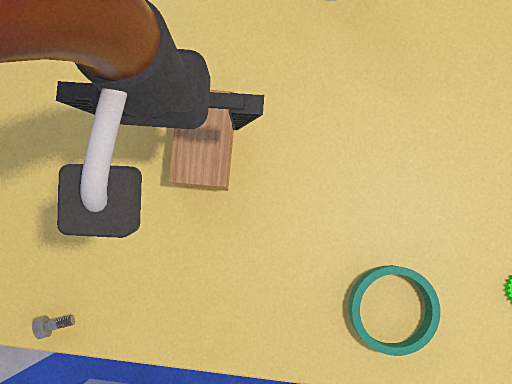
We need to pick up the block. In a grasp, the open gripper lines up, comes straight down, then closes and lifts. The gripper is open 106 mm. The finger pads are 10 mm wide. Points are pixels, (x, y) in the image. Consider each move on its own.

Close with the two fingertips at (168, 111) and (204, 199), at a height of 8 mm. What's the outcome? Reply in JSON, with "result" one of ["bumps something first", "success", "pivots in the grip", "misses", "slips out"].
{"result": "slips out"}

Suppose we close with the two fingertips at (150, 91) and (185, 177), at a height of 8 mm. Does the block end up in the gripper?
No

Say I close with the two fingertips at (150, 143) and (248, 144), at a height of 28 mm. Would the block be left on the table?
No
